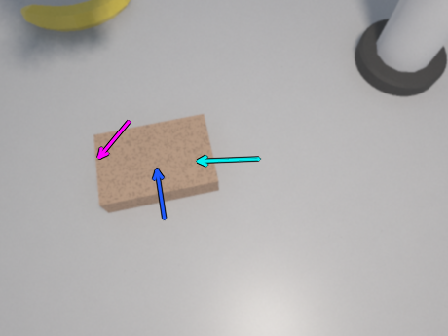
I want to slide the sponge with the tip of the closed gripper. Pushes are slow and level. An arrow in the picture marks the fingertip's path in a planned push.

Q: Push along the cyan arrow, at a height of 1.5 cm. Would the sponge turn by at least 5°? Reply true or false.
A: false

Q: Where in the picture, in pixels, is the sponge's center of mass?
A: (156, 162)
